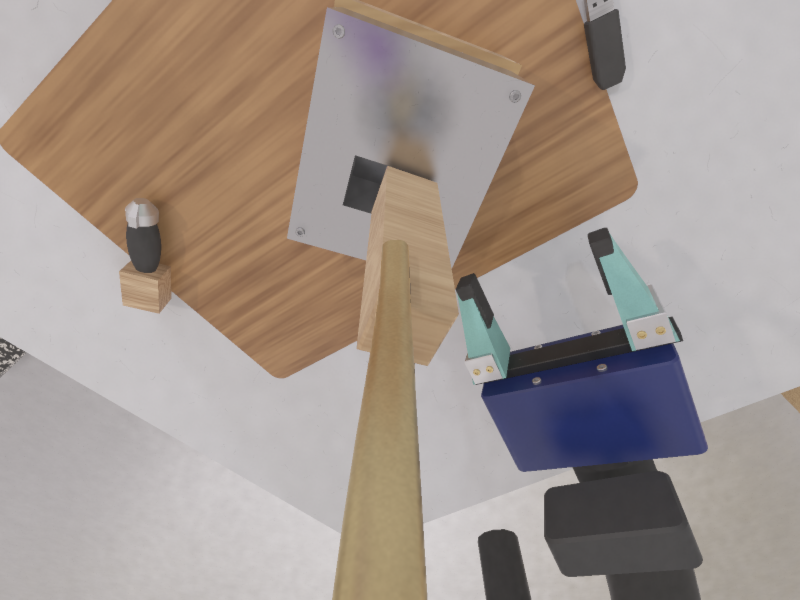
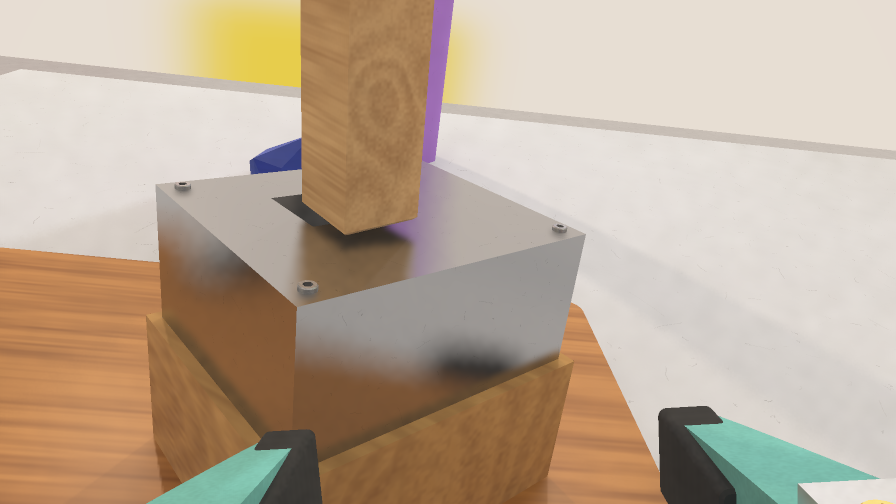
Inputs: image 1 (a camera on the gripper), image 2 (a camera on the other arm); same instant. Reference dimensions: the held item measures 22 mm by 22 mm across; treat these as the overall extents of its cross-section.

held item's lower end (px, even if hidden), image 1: x=403, y=196
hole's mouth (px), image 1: x=374, y=189
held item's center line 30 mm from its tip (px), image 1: x=404, y=232
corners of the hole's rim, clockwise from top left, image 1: x=354, y=155, x=407, y=171, x=391, y=219, x=342, y=205
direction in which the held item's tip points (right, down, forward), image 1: [0.00, -0.64, 0.77]
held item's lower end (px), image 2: x=359, y=212
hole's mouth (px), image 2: x=328, y=206
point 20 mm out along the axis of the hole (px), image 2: x=332, y=136
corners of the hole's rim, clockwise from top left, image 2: x=271, y=198, x=341, y=189, x=385, y=214, x=313, y=226
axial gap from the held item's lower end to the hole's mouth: 2.5 mm
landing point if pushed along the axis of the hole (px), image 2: x=358, y=221
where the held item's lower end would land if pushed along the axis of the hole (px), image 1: x=403, y=194
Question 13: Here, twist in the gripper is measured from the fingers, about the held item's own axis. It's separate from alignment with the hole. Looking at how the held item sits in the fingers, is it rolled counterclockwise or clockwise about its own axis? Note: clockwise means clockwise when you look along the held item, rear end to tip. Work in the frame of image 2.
clockwise
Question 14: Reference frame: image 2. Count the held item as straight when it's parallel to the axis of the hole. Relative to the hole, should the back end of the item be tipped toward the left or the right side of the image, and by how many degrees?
Toward the right side, 2 degrees
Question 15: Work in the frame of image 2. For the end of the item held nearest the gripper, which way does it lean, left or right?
left
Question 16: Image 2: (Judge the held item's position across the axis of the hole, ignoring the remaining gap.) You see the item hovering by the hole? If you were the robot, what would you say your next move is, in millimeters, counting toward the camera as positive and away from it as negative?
-9.9 mm
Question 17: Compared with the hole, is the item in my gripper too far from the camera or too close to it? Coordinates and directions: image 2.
It's too close to the camera.
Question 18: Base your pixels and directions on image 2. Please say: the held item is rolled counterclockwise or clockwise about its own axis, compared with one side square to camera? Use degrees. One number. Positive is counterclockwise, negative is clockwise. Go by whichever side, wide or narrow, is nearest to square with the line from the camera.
32
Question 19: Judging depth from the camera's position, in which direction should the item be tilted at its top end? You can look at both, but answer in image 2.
Away from the camera's position
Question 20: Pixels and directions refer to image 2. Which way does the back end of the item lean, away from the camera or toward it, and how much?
Toward the camera, 4 degrees.
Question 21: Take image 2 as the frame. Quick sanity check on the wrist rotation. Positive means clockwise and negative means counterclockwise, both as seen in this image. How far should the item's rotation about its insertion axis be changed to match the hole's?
-2°
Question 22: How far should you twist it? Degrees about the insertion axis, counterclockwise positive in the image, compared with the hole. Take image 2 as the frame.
+2
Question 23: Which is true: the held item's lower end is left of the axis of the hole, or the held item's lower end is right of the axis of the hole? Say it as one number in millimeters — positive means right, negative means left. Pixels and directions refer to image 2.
8.4
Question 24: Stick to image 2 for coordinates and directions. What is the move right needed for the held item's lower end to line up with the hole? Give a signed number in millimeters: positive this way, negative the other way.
-8.4
